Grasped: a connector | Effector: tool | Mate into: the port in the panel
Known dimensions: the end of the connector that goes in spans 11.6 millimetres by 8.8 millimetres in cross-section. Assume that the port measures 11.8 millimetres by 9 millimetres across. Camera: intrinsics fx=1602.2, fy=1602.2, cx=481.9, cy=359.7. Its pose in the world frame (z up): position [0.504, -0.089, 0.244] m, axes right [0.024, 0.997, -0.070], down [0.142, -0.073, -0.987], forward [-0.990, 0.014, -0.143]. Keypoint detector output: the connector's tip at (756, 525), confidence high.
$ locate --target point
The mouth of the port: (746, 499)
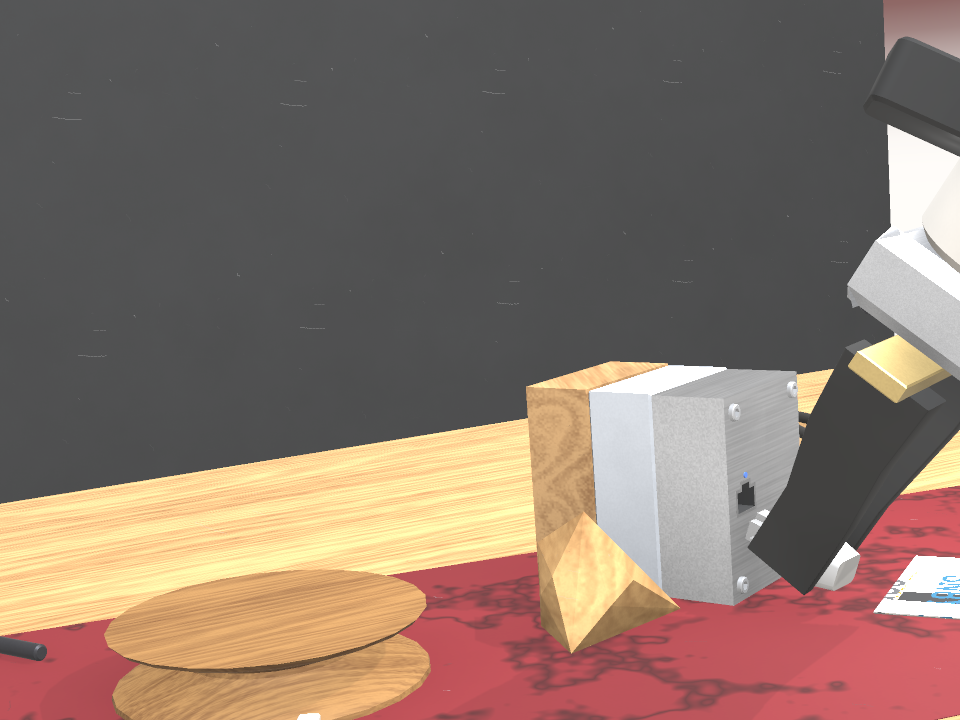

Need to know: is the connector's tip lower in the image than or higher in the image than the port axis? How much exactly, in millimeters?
8.0 mm lower
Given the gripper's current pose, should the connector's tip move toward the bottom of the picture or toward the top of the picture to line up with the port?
up
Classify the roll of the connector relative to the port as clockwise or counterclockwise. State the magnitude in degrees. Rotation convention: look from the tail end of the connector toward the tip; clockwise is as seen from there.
1 degree counterclockwise
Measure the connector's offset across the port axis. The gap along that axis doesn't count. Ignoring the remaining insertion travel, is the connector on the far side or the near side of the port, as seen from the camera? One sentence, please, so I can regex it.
It is on the far side.
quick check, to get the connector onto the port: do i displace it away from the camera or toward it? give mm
toward the camera, 2.4 mm
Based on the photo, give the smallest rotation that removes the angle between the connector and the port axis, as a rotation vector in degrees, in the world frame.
[15, -12, 5]
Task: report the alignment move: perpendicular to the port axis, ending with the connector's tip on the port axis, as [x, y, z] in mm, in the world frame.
[0.1, -0.1, 8.4]
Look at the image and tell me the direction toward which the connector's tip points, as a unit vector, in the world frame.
[-0.65, -0.69, 0.33]
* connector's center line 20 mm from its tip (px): (808, 552)
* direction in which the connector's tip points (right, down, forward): [-0.72, -0.37, 0.58]
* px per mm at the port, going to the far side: 1.4
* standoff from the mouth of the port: 3.4 mm
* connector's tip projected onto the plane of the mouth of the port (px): (747, 524)
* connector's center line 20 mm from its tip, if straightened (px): (813, 531)
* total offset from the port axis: 8.4 mm
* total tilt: 20 degrees
